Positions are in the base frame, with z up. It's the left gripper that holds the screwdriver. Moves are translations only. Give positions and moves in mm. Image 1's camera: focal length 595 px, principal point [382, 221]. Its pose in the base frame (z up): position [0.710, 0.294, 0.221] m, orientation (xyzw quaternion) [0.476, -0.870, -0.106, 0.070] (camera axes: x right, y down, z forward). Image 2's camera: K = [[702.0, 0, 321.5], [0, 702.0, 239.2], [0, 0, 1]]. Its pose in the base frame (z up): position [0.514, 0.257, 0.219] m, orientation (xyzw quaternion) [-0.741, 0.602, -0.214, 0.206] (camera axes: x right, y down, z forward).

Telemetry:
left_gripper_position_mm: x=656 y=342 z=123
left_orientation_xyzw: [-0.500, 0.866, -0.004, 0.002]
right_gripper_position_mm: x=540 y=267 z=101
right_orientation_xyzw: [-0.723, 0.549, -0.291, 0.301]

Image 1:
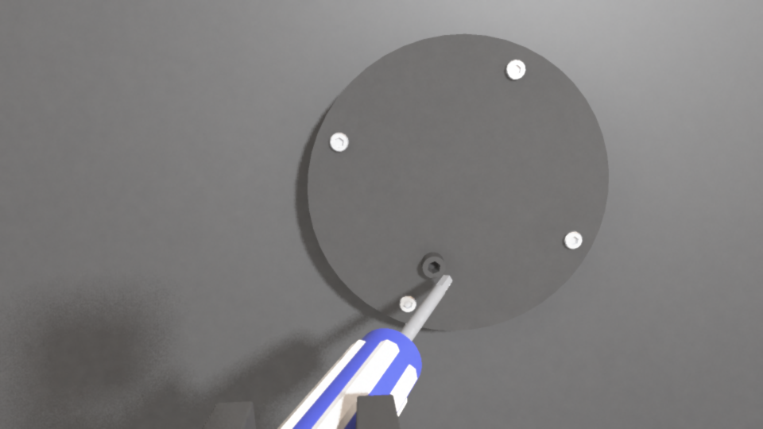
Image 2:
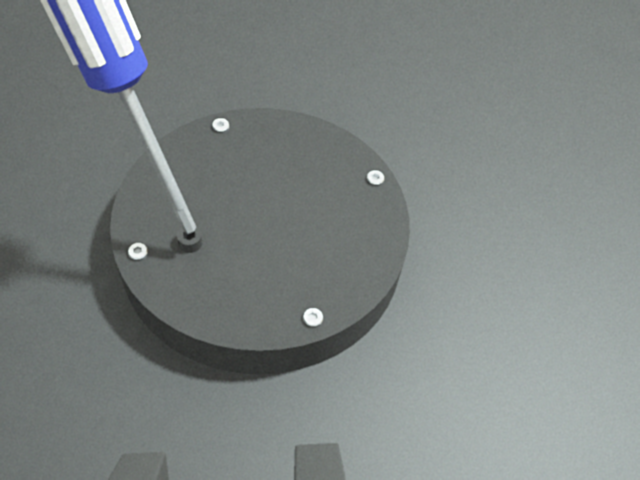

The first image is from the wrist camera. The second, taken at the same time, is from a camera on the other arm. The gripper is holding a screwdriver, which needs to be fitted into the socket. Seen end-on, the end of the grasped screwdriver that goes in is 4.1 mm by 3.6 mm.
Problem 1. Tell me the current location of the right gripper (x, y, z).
x=540 y=267 z=101
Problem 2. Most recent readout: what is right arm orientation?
[-0.723, 0.549, -0.291, 0.301]
